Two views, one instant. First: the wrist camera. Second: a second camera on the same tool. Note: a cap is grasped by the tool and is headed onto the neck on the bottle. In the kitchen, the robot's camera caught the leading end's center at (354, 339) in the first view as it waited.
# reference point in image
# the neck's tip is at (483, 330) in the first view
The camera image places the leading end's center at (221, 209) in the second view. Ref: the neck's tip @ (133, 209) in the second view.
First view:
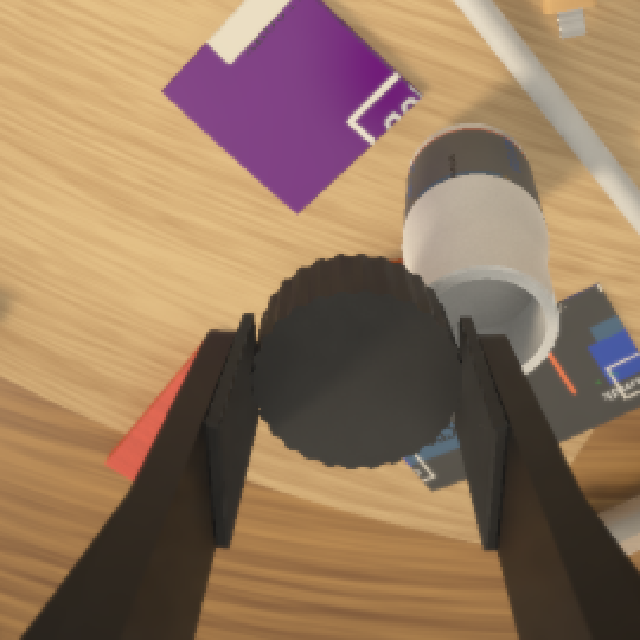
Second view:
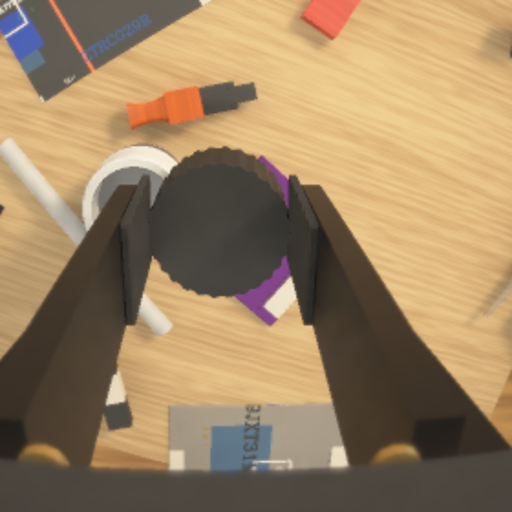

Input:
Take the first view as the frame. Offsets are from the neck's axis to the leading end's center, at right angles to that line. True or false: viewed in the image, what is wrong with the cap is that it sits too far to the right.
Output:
False
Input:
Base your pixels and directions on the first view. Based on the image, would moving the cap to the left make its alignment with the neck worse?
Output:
Yes
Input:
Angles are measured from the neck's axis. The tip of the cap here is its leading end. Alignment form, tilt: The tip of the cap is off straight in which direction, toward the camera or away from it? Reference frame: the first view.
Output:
The tip is off straight by 11° away from the camera.
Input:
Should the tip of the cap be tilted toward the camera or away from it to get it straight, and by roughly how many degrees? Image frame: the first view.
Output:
Toward the camera, 11°
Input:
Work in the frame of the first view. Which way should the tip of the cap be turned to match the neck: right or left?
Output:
Right
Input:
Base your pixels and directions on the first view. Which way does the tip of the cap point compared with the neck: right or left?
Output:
Left
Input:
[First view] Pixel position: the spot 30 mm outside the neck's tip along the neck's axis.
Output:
(492, 430)
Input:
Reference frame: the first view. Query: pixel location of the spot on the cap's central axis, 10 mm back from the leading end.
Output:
(356, 362)
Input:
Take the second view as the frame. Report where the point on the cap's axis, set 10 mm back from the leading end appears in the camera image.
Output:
(219, 221)
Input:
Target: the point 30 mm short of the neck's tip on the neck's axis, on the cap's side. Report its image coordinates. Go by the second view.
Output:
(127, 226)
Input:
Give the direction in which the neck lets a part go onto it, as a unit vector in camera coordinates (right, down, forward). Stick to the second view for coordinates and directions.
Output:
[-0.08, -0.09, 0.99]
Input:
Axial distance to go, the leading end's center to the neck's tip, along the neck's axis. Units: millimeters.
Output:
4.1 mm
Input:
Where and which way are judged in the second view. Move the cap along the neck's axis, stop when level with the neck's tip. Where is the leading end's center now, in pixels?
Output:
(219, 207)
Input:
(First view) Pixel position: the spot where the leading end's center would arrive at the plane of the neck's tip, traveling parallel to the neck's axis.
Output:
(356, 327)
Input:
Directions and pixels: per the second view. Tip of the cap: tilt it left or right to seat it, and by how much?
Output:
Left by 7°
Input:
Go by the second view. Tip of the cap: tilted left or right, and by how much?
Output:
Right by 7°
